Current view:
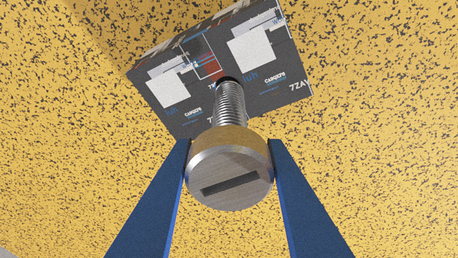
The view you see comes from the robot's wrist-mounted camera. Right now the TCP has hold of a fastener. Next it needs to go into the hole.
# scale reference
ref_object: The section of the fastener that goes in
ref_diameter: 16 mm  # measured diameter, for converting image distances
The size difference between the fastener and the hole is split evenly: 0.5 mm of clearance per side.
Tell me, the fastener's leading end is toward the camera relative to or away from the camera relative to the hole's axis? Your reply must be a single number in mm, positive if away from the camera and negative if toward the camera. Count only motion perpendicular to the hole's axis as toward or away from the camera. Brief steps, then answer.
Tip at (229, 93), hole at (227, 90)
Gap along the axis ≈ 20.1 mm
Pushed straight in, it lands at (232, 77)
Its miss has a component of 12.8 px toward the camera
Scale that way ≈ 1.48 px/mm
Offset = 12.8 / 1.48 = 8.6 mm
Final answer: -8.6

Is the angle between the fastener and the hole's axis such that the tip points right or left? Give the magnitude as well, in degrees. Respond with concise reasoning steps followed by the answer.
Tip at (229, 93)
50 mm back along its center line: (229, 150)
If it were straight, that would be at (219, 153)
The difference has a component of 9.1 px right
At about 2.55 px/mm, that's 9.1 / 2.55 = 3.6 mm
Its back end leans asin(3.6 / 50) = 4° that way, so its tip points left
Final answer: Left, 4°

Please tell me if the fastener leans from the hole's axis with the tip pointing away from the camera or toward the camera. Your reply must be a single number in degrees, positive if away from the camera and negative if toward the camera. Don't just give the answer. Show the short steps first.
If it were straight, the fastener would be seen about 28° from end-on
It's seen about 26° from end-on
Its back end leans 28 - 26 = 2° toward the camera, so its tip points away from the camera
Final answer: 2
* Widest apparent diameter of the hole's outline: 27 px
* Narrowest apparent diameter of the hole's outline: 24 px
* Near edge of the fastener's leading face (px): (231, 81)
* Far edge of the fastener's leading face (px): (227, 105)
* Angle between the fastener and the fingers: 0°
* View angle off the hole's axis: 28°
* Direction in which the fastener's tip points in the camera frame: [0.00, -0.55, 0.84]
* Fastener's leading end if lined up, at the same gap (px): (224, 106)
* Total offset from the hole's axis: 8.8 mm
